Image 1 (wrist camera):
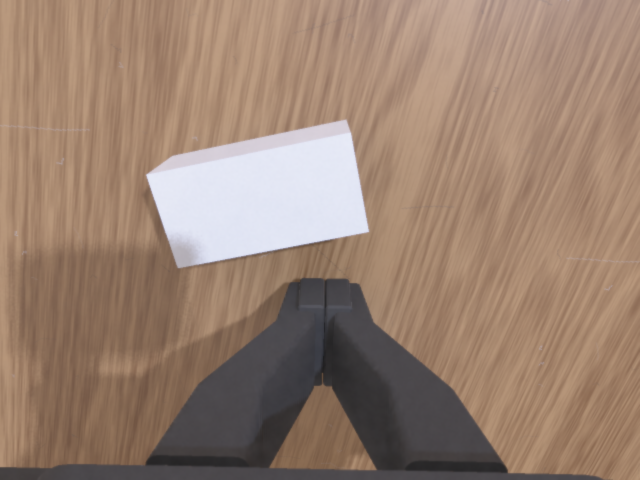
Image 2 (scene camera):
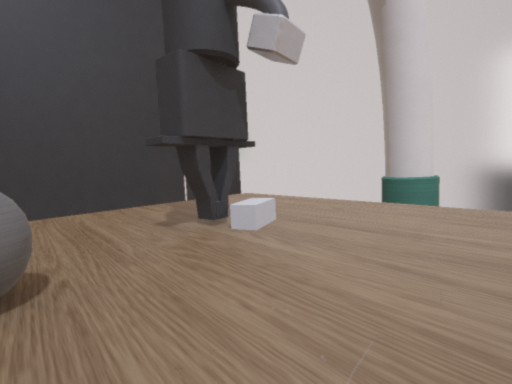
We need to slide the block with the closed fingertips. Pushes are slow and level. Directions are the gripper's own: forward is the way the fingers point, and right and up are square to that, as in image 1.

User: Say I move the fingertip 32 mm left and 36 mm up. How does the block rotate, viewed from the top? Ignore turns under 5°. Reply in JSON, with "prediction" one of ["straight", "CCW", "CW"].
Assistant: {"prediction": "CW"}

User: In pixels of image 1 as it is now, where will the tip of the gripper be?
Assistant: (199, 188)

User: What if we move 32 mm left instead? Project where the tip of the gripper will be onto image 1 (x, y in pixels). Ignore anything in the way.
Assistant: (210, 313)

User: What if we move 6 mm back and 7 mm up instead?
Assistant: (324, 304)

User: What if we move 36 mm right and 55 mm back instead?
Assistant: (526, 478)
